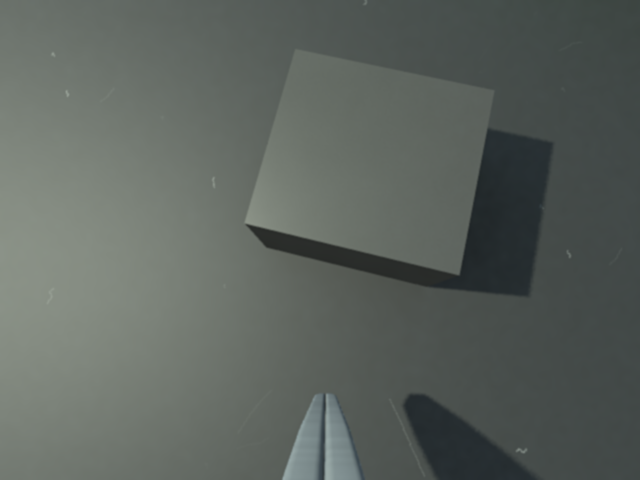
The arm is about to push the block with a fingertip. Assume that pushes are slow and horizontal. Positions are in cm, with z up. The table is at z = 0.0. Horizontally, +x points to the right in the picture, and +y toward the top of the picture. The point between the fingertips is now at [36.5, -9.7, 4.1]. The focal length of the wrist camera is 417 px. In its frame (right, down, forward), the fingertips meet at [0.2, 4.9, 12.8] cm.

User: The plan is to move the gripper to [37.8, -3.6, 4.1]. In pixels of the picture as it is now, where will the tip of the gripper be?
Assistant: [363, 205]

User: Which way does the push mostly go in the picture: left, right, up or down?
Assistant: up

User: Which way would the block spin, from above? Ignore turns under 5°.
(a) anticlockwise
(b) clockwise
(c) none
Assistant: c

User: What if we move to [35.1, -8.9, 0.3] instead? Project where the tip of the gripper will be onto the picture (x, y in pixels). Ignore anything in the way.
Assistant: [291, 360]
